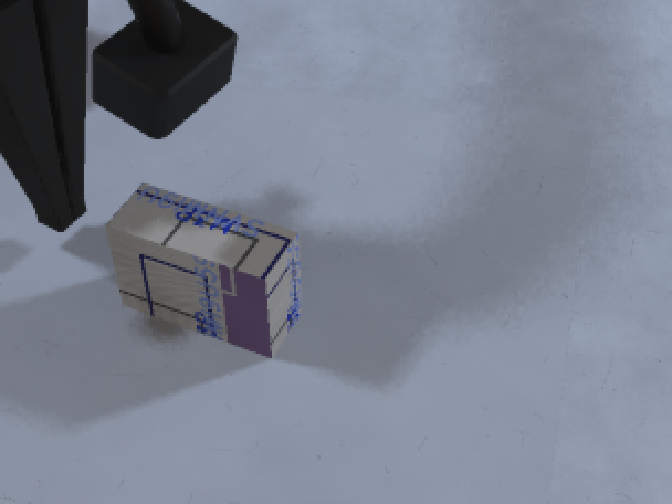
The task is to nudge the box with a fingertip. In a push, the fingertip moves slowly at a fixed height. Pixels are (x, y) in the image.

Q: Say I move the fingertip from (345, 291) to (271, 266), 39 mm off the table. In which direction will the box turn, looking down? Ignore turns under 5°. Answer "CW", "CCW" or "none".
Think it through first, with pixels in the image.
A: In the image, it goes mostly left.
The center of mass is at (206, 270). Projected to the push's height, it's at (203, 244).
The push's line passes through the center of mass.
Pushing left, through the center of mass, slides it with almost no turn.
Answer: none
